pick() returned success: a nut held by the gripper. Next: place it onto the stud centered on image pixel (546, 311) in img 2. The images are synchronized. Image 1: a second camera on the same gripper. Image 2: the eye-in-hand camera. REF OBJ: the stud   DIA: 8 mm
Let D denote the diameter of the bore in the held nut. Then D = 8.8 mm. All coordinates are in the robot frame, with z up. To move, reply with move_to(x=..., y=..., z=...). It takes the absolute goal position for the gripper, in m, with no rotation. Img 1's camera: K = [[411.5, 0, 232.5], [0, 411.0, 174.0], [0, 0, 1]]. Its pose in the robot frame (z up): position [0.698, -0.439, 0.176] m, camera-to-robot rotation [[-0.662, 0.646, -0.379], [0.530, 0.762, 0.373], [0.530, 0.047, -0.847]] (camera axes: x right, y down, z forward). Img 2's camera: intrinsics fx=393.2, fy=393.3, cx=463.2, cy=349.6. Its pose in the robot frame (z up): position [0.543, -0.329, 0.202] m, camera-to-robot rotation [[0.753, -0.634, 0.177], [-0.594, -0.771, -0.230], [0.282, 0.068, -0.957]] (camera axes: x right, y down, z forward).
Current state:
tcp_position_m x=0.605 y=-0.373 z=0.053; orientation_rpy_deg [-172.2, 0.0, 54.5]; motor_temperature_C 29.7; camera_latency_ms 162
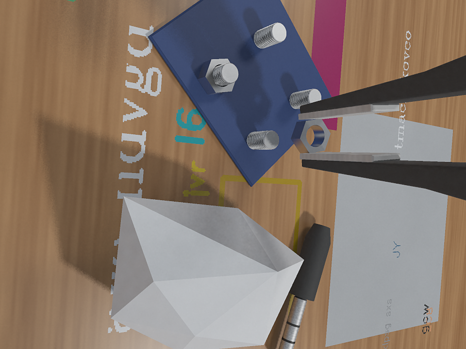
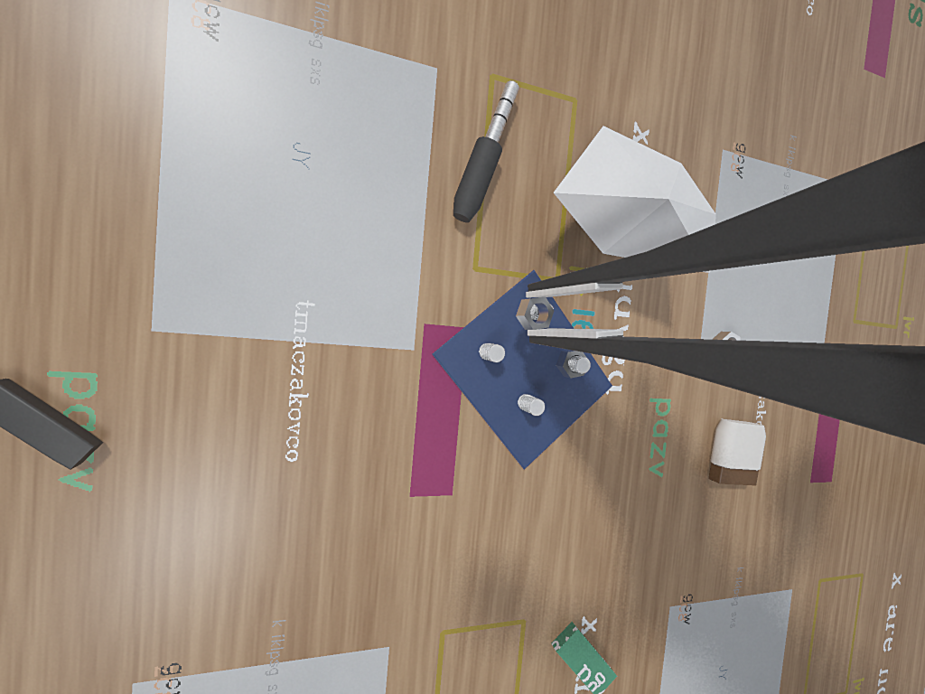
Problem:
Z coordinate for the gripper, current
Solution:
0.053 m
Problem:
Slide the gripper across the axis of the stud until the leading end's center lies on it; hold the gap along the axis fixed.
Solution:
move_to(x=0.615, y=-0.379, z=0.053)
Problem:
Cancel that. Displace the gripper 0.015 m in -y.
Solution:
move_to(x=0.605, y=-0.388, z=0.053)
